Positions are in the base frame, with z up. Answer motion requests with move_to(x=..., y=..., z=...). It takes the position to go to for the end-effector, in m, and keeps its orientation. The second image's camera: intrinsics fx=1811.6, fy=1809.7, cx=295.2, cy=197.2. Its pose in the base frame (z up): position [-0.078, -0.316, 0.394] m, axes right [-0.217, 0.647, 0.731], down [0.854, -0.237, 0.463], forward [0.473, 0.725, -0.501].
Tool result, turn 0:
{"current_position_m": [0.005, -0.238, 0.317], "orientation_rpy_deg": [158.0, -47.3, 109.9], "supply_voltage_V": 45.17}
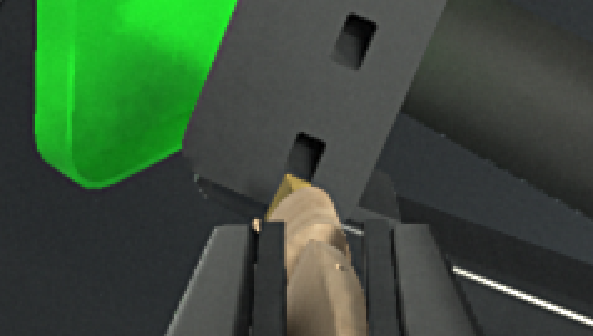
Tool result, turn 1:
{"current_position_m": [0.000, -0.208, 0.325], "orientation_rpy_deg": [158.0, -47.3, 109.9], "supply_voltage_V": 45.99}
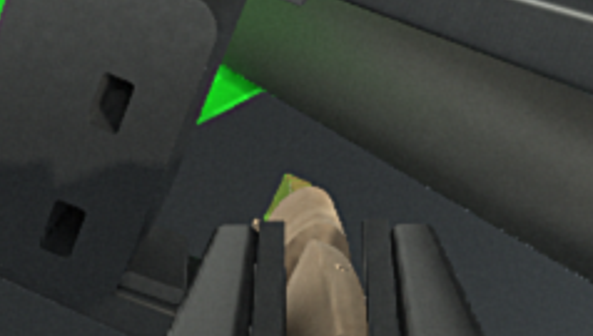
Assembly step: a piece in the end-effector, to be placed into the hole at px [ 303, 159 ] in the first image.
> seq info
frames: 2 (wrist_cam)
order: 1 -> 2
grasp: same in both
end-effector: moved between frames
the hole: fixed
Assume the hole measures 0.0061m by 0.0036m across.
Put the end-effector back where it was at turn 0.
move_to(x=0.005, y=-0.238, z=0.317)
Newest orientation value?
[158.0, -47.3, 109.9]
